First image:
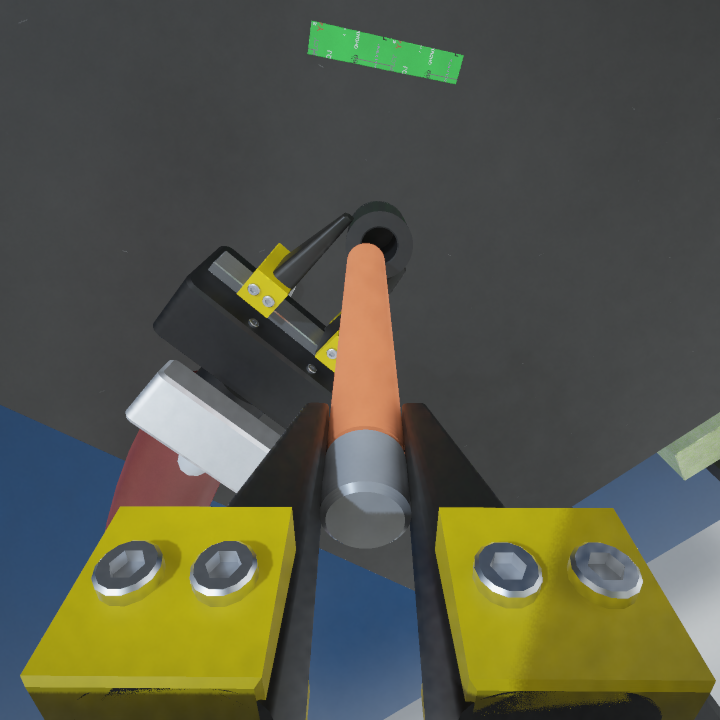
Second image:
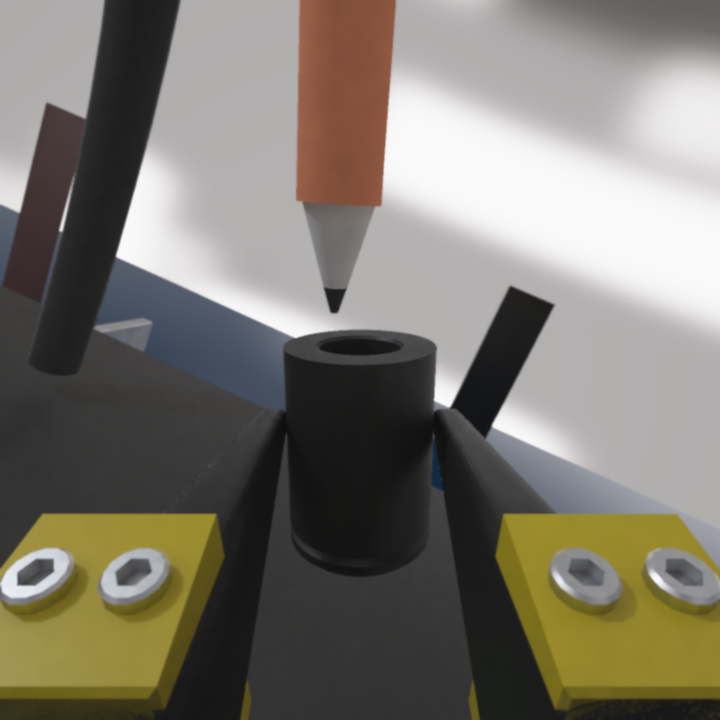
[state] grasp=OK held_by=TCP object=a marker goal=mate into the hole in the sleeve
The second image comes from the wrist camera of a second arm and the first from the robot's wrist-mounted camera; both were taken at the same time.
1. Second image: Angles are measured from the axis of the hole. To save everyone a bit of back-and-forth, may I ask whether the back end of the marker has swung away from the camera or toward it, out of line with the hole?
Toward
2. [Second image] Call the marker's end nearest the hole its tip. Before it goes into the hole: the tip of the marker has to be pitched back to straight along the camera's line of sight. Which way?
Toward the lens
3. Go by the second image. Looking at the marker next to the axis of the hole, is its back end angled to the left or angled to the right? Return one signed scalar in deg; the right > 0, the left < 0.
3
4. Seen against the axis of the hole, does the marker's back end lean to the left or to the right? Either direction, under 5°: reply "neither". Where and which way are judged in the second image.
neither
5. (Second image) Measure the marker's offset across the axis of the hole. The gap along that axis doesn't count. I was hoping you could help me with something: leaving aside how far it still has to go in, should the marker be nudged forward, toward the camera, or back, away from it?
back
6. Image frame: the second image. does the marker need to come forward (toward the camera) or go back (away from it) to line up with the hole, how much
back, 3.0 mm
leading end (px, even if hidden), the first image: (365, 247)
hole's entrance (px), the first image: (379, 246)
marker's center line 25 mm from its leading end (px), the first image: (365, 268)
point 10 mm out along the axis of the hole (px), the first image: (379, 251)
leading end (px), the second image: (334, 312)
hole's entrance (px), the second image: (360, 344)
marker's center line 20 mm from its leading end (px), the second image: (339, 188)
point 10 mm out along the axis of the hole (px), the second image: (360, 288)
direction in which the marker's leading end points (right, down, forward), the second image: [-0.06, 0.94, 0.32]
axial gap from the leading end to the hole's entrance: 6.3 mm
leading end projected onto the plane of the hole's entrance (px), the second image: (334, 348)
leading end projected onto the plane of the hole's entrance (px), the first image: (365, 244)
